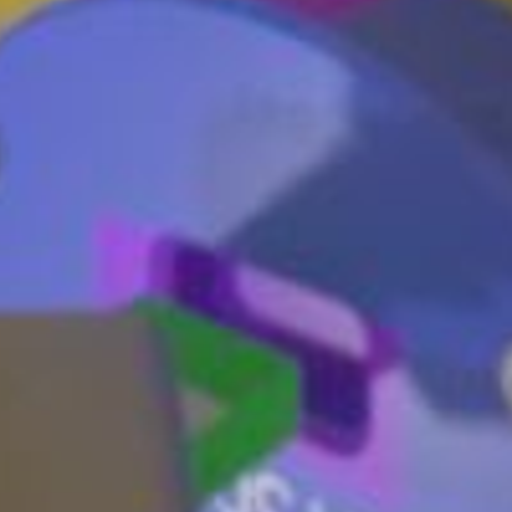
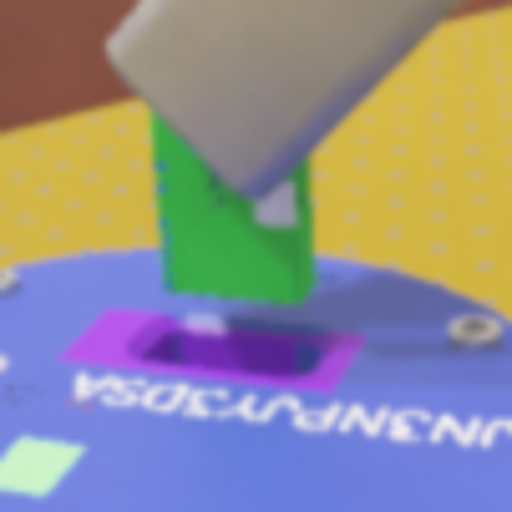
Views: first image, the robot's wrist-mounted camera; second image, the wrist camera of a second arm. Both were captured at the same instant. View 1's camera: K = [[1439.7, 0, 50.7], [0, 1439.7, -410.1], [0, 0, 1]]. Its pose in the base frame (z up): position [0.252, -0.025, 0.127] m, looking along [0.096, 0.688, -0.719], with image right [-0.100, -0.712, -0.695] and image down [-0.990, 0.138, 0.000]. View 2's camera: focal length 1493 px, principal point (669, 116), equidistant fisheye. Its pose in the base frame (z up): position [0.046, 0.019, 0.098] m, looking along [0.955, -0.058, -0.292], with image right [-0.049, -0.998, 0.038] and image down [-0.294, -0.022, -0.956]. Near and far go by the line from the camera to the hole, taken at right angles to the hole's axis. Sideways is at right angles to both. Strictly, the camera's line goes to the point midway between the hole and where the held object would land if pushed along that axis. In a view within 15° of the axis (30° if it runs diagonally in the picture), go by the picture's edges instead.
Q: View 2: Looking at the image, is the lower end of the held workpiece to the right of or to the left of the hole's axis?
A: Right
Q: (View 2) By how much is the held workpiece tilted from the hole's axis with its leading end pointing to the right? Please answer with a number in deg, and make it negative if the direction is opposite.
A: 0
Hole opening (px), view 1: (252, 339)
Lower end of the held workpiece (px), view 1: (216, 360)
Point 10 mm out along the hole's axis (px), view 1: (181, 384)
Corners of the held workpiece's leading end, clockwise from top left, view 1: (140, 289), (300, 360), (300, 439), (141, 361)
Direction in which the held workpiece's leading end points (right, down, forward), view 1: [0.70, 0.00, 0.72]
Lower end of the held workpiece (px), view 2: (240, 288)
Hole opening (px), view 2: (232, 343)
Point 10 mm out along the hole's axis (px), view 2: (226, 263)
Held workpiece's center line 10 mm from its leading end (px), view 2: (234, 205)
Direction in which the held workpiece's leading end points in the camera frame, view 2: [-0.04, 0.96, 0.29]
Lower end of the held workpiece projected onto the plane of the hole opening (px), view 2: (244, 341)
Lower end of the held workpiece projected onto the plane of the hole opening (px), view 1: (262, 331)
